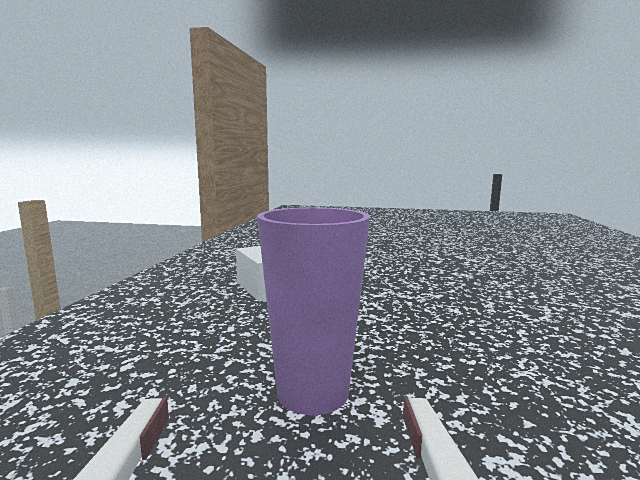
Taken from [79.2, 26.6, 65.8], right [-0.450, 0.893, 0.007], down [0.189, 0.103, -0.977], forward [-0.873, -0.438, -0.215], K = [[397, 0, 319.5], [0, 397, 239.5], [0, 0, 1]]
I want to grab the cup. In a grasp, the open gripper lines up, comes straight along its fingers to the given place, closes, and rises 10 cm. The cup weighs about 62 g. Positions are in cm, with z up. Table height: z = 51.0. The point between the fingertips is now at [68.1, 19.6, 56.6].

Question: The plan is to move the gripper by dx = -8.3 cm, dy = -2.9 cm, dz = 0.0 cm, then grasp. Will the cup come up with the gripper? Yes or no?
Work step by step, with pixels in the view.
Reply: Open fingertips: [243, 314] and [392, 314]
Their height above the table: 5.6 cm
Way in: clear.
The fingers overlap it by 2.0 cm from their tips.
Width at the pads: 5.1 cm
Once gripped, the pads press on it about 10° from head-on.
Weight: about 62 g
Center of mass: [313, 309]
The pads can hold that.
Answer: Yes

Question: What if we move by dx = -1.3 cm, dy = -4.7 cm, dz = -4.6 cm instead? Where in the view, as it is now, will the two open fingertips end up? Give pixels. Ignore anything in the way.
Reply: [125, 448] and [308, 447]

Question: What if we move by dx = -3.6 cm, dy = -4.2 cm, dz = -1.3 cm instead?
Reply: [164, 367] and [337, 366]

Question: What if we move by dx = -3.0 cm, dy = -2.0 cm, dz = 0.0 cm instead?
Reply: [188, 357] and [378, 357]

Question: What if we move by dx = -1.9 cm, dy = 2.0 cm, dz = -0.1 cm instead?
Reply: [243, 398] and [465, 397]

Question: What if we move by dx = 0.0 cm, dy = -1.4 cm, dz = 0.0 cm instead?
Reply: [141, 397] and [367, 396]

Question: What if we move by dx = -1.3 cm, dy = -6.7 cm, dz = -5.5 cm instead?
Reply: [99, 451] and [273, 450]
